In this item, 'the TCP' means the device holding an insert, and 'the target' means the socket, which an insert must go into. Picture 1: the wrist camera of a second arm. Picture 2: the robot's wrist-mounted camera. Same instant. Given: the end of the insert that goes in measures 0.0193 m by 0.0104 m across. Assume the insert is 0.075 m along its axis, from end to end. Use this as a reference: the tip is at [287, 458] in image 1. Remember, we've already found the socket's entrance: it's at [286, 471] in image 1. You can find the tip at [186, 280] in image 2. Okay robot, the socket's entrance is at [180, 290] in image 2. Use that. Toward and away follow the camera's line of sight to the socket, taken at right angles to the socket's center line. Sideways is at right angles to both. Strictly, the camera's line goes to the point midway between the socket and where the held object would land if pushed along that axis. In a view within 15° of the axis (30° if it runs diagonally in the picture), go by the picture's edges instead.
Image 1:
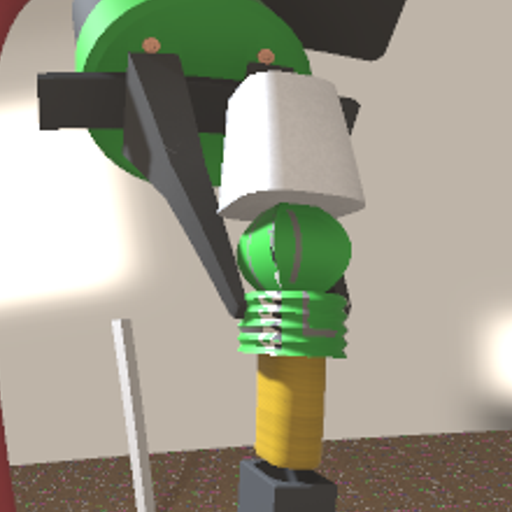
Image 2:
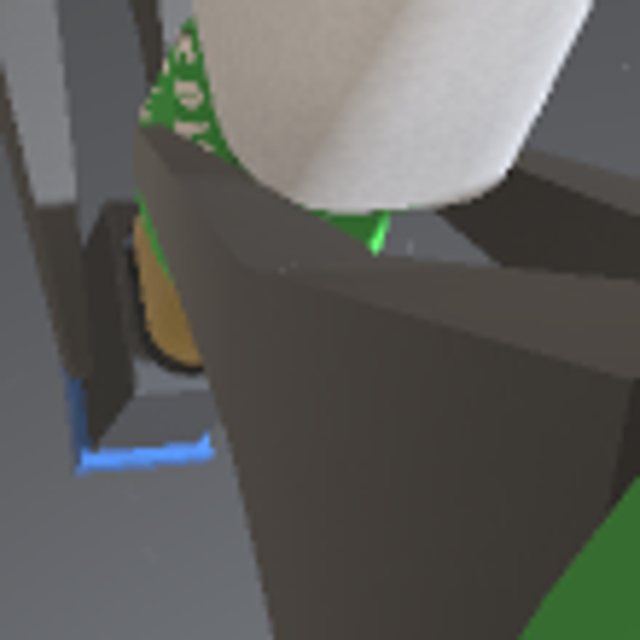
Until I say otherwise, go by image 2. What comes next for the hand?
It's lined up and straight, so push it straight in.
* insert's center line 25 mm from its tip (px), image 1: [291, 335]
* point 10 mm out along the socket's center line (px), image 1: [288, 422]
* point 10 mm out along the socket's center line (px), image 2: [205, 252]
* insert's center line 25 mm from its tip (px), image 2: [255, 173]
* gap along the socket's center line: 2.6 mm
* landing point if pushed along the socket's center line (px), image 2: [180, 290]
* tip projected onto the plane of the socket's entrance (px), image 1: [286, 471]
